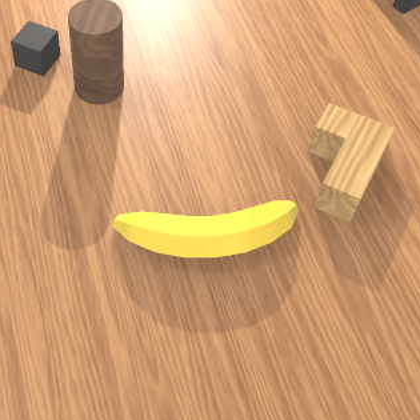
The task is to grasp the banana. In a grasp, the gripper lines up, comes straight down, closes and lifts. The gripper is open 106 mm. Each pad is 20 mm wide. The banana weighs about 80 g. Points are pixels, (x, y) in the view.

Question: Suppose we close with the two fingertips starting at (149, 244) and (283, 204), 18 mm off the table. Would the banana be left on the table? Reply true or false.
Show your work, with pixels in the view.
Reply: Way in: a finger hits the banana at (145, 228).
Answer: true
